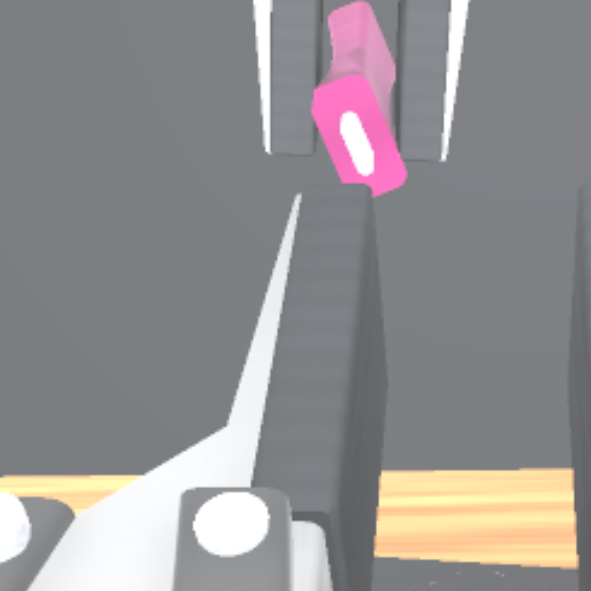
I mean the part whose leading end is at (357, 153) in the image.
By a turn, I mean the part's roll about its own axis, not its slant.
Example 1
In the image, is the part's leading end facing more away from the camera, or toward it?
toward
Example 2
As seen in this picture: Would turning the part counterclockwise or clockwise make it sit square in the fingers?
clockwise
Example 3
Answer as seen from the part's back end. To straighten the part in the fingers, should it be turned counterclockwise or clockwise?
counterclockwise
